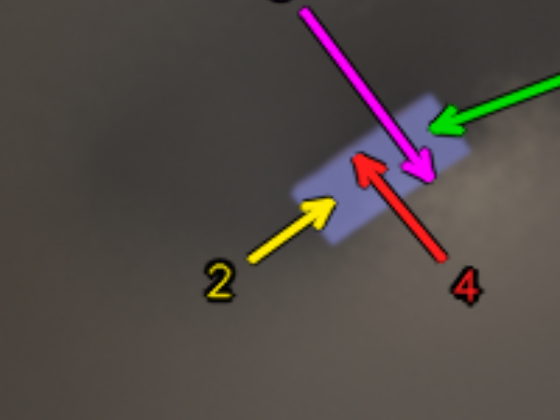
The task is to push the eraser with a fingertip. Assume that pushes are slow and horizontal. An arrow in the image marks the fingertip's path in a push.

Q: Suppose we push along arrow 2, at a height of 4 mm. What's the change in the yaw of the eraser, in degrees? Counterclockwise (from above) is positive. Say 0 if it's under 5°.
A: 0
